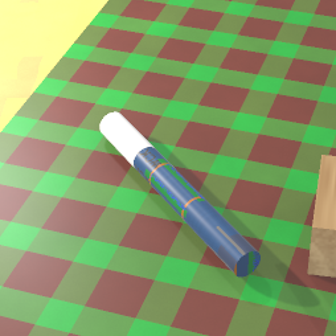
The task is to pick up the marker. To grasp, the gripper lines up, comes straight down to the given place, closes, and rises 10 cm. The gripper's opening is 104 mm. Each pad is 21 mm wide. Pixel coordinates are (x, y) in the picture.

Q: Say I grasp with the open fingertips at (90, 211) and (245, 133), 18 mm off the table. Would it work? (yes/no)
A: no
